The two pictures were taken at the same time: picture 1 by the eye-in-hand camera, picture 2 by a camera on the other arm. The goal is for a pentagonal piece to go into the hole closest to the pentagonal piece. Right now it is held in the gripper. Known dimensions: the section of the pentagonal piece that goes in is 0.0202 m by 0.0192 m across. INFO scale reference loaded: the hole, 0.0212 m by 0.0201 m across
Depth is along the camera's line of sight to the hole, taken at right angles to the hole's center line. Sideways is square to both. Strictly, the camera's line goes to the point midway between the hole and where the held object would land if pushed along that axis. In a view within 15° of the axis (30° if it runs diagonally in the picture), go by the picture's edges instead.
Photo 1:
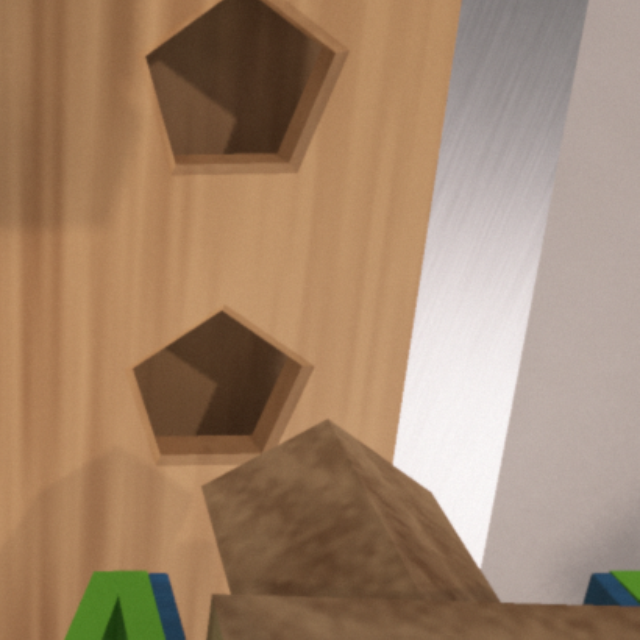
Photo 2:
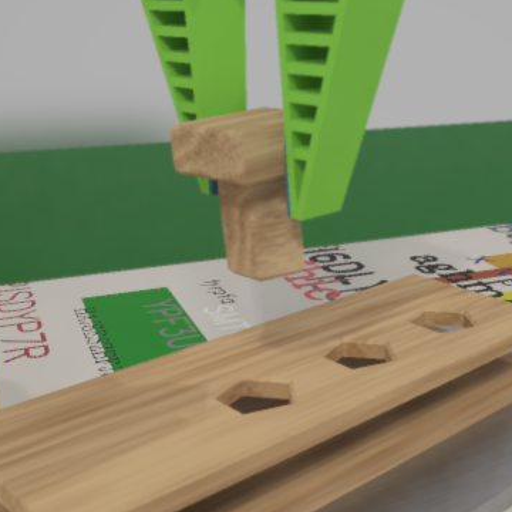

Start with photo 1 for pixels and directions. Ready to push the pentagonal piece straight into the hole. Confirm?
No. Swing the pentagonal piece's back end 4° right and 2° towards the camera, pivoting on its tip. Move the pentagonal piece 2.7 mm left and 4.7 mm away from the camera. Then guide it straight in.
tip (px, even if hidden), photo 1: (307, 510)
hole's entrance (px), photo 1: (217, 395)
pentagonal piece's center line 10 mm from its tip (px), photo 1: (340, 588)
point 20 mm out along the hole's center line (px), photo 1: (261, 484)
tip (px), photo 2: (270, 269)
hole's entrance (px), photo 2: (256, 392)
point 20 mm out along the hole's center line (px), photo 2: (254, 321)
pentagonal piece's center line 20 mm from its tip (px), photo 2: (262, 193)
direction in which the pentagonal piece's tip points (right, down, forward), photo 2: [0.07, 0.95, 0.29]
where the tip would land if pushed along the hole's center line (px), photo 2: (273, 386)
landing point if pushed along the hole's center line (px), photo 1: (221, 355)
